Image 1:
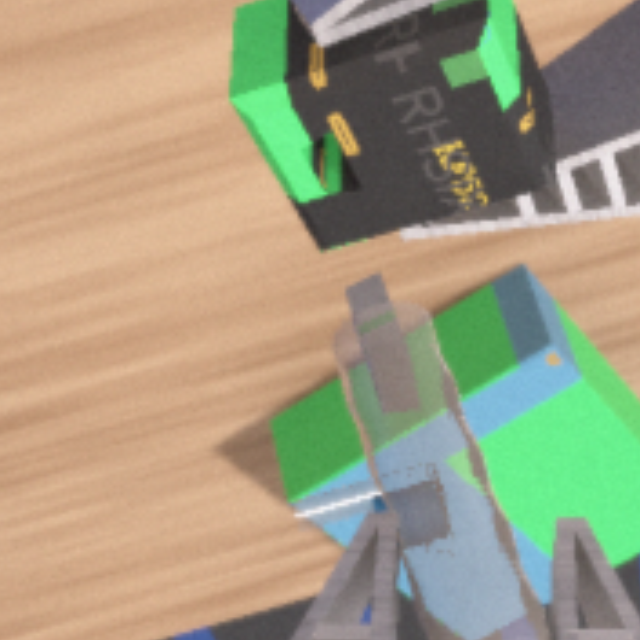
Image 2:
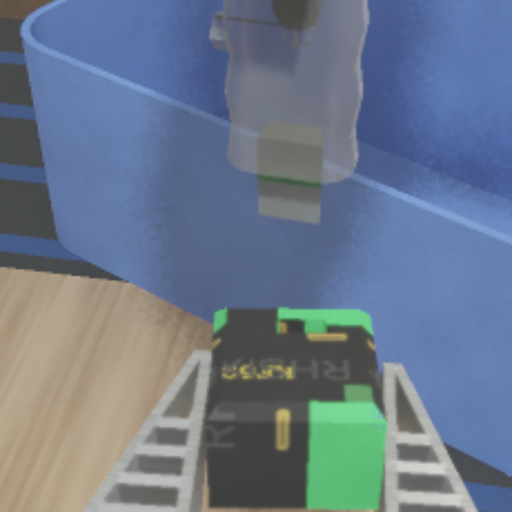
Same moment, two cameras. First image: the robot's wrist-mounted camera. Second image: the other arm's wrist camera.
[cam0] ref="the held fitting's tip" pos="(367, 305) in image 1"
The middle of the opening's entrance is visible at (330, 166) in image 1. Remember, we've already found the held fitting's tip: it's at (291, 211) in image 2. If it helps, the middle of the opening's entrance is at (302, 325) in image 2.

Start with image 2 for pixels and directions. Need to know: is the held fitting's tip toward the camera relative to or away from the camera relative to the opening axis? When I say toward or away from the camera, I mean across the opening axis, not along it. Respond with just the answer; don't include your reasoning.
Toward
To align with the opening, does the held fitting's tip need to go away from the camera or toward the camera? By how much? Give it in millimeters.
Away, 3 mm
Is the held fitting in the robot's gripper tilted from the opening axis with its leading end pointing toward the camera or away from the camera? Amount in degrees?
Away, 14°
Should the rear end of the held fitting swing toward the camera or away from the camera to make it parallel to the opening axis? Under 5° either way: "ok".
Away
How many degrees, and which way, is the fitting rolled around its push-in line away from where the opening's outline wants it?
13° clockwise.
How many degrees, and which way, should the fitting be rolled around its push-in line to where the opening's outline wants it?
13° counterclockwise.
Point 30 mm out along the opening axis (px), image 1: (326, 388)
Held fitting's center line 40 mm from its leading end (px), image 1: (480, 618)
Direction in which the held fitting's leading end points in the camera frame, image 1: [-0.27, -0.78, 0.56]
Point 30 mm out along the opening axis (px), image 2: (310, 115)
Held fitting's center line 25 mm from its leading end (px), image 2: (295, 27)
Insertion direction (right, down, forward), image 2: [-0.03, 0.81, 0.58]
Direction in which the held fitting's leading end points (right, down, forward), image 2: [-0.01, 0.64, 0.76]
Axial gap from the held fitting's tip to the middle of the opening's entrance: 19 mm
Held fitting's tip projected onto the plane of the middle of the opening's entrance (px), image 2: (287, 337)
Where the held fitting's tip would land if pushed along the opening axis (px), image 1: (367, 172)
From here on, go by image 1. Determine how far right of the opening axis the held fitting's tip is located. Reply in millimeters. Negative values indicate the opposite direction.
4
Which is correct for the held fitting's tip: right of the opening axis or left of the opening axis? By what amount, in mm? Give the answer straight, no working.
Right, 4 mm
